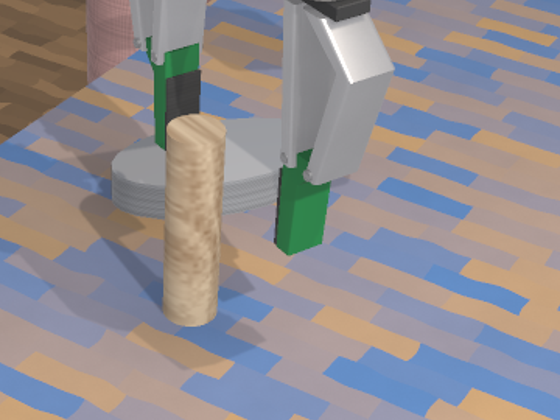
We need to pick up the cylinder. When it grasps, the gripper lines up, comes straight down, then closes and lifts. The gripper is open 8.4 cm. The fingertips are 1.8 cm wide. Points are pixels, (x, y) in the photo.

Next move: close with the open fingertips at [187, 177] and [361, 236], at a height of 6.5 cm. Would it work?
No.
